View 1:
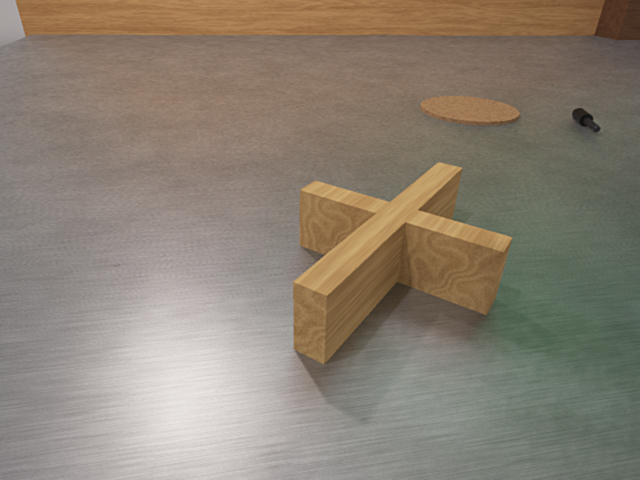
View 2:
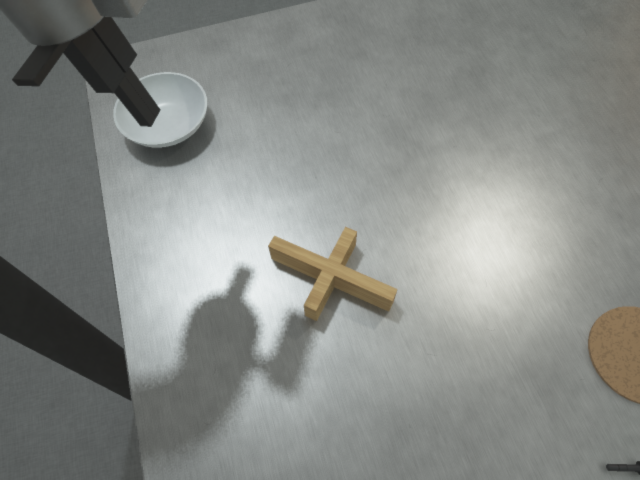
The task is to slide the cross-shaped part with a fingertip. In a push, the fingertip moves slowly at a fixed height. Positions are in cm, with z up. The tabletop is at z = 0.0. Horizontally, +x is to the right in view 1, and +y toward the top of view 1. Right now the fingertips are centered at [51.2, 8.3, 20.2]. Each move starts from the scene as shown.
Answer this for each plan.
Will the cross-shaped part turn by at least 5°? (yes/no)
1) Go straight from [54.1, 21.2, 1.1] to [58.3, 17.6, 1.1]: yes
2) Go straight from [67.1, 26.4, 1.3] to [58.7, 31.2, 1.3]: yes
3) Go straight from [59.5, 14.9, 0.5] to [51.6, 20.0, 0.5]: yes
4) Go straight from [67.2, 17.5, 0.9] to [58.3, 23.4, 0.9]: no
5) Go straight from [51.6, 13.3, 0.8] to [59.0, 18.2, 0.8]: yes
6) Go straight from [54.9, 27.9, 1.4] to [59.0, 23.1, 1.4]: yes
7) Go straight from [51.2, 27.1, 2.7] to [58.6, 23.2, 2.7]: no
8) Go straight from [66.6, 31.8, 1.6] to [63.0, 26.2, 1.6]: no
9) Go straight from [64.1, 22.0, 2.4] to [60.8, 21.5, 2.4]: yes
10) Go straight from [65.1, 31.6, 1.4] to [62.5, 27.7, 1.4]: no
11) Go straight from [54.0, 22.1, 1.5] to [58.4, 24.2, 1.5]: yes
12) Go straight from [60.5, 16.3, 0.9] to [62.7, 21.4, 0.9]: yes
